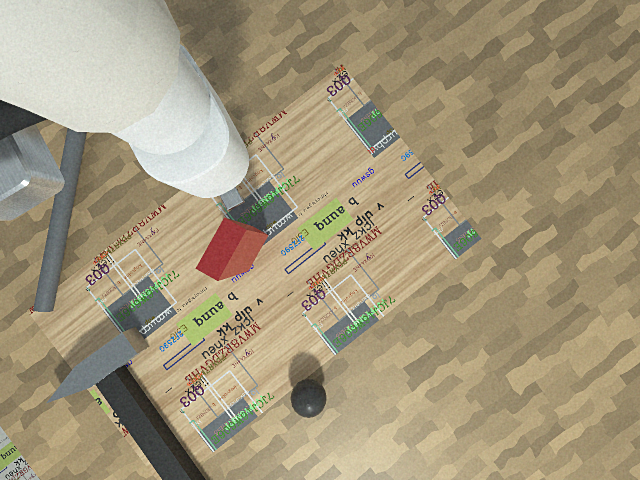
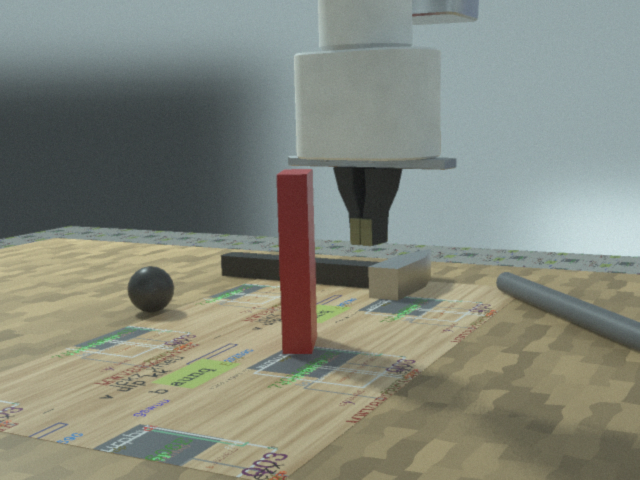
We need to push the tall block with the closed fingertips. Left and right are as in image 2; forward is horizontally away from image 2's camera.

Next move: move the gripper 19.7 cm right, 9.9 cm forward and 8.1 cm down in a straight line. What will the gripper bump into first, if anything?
The rod
